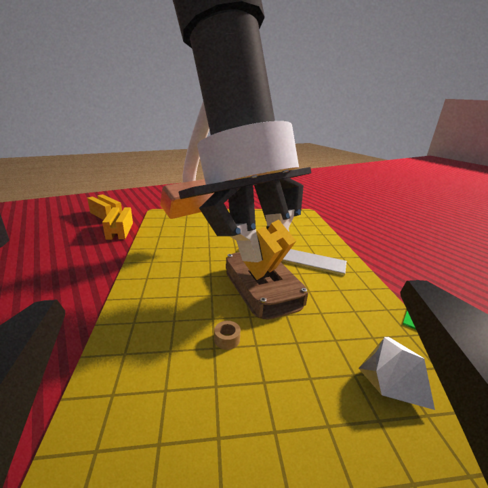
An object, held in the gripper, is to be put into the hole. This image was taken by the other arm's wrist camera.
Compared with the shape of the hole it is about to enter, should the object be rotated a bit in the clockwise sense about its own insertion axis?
Yes
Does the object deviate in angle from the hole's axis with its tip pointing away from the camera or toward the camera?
away
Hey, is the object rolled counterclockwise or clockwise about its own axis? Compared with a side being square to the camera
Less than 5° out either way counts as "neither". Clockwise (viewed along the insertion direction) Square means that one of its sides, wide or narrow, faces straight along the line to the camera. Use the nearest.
clockwise
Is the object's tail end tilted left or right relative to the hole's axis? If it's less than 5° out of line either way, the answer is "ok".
right
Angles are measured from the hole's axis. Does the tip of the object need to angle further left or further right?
Further right
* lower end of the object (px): [259, 264]
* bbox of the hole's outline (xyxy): [249, 266, 281, 284]
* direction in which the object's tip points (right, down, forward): [-0.23, 0.51, 0.83]
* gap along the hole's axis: 10 mm
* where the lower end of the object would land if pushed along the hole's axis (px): [258, 273]
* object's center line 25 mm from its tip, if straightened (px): [261, 240]
